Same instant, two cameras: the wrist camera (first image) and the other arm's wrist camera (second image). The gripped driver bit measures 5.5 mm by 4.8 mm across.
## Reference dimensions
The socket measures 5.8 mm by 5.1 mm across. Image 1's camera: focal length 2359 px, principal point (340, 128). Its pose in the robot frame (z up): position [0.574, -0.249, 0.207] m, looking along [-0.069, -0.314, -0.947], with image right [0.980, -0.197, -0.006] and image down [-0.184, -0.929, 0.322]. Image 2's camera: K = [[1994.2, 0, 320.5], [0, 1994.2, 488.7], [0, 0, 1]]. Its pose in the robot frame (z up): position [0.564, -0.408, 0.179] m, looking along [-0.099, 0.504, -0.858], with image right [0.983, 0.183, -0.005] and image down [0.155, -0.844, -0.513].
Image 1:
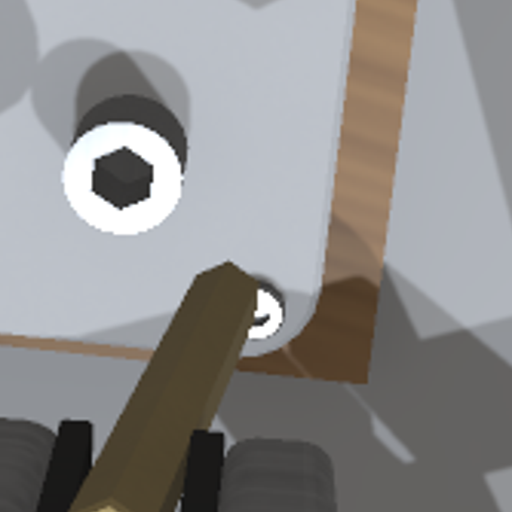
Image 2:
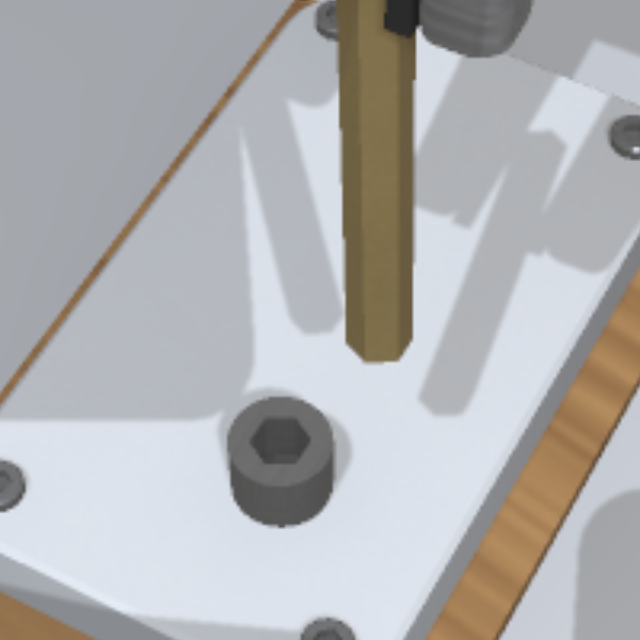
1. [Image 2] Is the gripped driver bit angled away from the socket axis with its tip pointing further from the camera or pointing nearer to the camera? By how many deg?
8.1° nearer
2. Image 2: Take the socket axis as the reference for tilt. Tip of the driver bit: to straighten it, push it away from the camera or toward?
Away
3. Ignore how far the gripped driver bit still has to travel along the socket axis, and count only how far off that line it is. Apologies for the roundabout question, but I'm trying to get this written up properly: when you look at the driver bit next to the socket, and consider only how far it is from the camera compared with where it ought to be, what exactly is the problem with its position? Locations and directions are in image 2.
It's too close to the camera
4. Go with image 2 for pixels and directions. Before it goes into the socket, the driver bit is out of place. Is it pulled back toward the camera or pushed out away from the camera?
Pulled back
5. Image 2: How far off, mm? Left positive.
-8.7 mm
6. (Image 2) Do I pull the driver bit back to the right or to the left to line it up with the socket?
left
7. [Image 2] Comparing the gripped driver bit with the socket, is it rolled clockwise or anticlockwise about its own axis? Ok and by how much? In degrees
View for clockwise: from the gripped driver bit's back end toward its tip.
1.8° anticlockwise
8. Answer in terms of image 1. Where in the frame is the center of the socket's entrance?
(122, 178)
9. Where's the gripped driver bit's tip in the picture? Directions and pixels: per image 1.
(226, 294)
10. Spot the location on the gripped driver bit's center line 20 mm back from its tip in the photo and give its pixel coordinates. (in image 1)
(188, 375)
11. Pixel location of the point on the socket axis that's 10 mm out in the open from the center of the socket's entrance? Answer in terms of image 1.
(110, 221)
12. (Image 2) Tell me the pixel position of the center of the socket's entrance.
(280, 440)
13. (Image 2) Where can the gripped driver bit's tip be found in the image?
(379, 343)
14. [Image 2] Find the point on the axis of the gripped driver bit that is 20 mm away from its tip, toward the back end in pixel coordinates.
(377, 160)
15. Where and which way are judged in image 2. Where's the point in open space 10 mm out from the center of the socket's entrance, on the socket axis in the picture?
(277, 380)
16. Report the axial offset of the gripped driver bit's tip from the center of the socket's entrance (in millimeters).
22.3
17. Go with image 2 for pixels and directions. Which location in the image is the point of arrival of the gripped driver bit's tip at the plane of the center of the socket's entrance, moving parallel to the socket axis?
(374, 483)
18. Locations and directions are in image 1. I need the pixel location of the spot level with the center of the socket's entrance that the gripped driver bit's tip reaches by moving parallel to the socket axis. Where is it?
(240, 191)
